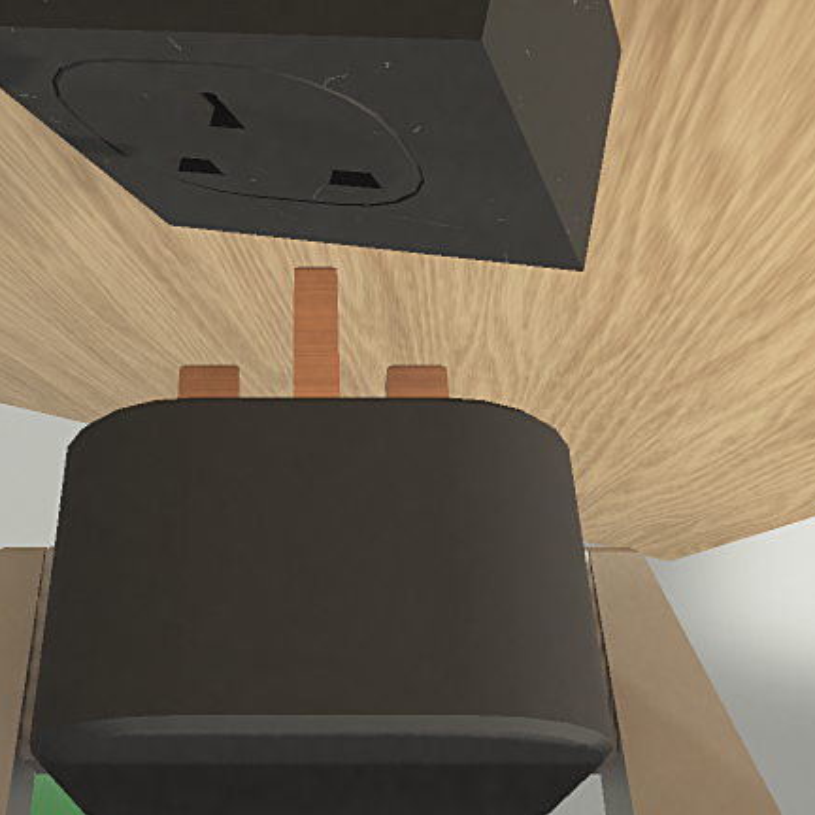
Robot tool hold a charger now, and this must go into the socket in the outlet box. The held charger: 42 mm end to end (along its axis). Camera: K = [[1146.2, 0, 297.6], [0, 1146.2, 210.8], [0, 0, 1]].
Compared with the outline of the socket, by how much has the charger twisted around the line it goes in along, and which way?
Clockwise, 20°.
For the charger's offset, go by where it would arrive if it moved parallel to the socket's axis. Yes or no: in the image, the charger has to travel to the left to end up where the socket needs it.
Yes
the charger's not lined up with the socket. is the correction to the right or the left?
to the left
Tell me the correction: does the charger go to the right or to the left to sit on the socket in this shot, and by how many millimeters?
To the left, 13.2 millimeters
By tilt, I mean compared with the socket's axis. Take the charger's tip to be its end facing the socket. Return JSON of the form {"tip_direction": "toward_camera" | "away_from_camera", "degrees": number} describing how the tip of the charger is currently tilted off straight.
{"tip_direction": "away_from_camera", "degrees": 19}
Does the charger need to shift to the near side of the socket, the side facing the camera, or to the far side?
far
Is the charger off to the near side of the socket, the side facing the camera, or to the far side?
near
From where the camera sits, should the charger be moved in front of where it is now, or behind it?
behind
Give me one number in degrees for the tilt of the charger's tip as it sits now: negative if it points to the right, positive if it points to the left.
+11°
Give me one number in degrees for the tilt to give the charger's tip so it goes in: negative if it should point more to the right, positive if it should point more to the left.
-11°
